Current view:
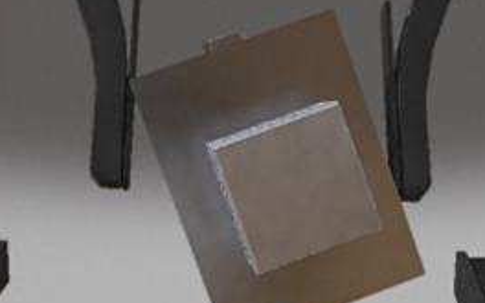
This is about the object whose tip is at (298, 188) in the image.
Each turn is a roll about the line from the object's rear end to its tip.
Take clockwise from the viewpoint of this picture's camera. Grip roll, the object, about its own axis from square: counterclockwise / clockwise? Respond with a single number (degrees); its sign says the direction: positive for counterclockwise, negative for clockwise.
23

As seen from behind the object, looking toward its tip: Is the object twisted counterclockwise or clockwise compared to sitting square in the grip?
clockwise

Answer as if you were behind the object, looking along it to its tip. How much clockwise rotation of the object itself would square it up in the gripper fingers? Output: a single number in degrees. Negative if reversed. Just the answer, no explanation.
-23
